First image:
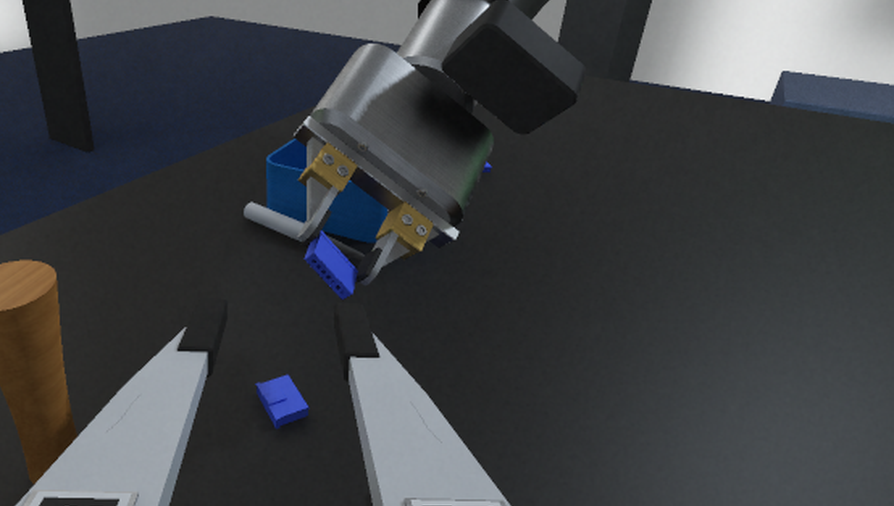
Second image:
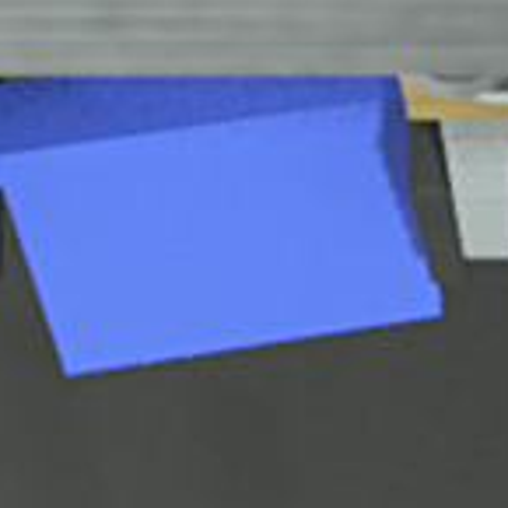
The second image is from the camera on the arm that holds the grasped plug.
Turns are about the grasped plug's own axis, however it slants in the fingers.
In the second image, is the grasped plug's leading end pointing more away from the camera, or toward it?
away
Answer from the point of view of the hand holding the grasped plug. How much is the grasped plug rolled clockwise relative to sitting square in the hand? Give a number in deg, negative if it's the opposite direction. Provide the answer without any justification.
-13
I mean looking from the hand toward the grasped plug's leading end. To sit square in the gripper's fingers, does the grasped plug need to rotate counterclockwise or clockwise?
clockwise
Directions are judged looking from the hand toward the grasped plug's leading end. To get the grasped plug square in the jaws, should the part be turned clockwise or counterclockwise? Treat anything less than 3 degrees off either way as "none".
clockwise
